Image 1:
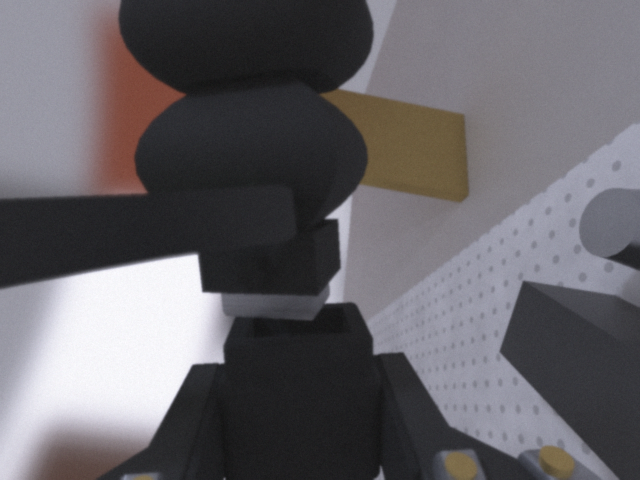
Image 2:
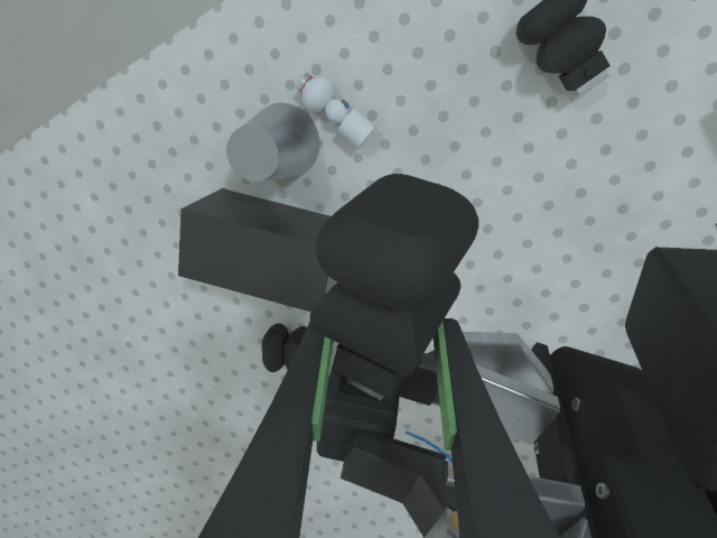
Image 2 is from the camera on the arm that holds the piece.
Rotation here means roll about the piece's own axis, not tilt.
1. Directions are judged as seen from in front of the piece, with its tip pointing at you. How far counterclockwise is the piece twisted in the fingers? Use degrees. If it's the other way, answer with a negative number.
26
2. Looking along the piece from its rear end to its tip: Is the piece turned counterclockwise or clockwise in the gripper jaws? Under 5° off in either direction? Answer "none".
Clockwise
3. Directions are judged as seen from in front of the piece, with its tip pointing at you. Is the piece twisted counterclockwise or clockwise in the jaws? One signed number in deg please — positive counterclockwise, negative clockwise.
26
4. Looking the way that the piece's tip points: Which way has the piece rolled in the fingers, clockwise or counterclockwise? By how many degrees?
26° clockwise
